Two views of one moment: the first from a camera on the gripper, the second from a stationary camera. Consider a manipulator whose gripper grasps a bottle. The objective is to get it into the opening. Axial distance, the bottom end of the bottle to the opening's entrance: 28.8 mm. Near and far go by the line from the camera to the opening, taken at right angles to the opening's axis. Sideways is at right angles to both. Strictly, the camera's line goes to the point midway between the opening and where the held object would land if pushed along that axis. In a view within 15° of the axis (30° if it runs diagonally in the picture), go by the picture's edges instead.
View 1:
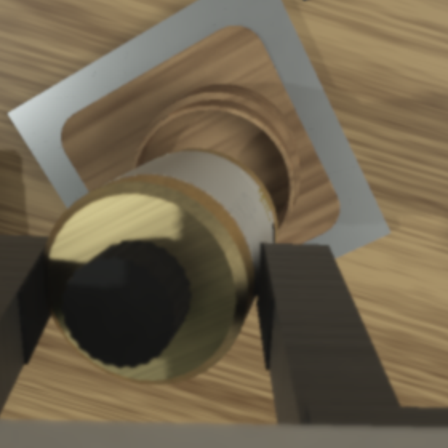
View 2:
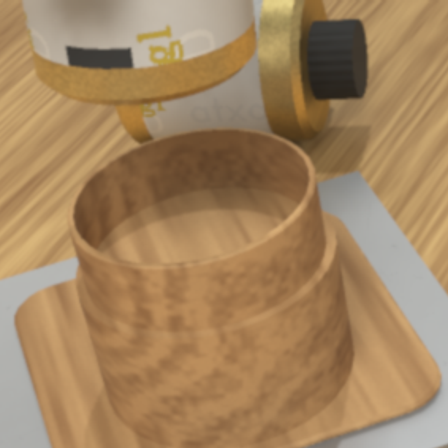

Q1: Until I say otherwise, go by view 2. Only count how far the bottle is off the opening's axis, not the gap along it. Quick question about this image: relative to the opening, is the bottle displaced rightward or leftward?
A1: It's displaced leftward.

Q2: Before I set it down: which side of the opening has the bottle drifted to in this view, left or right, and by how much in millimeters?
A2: Left, 2.5 millimeters

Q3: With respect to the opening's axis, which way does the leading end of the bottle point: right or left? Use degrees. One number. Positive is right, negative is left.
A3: -5

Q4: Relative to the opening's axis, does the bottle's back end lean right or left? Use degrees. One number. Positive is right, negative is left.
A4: 5

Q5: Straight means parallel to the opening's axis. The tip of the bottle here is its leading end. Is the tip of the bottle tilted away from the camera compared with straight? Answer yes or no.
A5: no

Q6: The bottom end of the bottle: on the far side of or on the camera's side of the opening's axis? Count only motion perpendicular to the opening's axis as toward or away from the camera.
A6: far side

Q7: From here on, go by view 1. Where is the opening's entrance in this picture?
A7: (211, 190)

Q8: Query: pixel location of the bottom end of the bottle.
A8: (200, 226)

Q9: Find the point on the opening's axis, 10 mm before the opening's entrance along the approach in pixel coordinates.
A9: (207, 198)

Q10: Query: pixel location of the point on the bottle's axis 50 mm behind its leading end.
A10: (141, 289)

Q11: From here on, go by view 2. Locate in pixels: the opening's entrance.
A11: (190, 192)

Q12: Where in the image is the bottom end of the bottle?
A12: (147, 63)

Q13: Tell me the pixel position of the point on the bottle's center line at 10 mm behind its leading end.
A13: (140, 12)

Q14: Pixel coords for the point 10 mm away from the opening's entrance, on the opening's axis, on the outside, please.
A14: (180, 149)

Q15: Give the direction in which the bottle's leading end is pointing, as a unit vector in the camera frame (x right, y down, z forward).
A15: [0.08, 0.83, 0.55]

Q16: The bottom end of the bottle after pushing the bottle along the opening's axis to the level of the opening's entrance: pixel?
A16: (177, 193)

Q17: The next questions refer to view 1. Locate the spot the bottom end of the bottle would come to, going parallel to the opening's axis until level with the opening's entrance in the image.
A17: (211, 198)
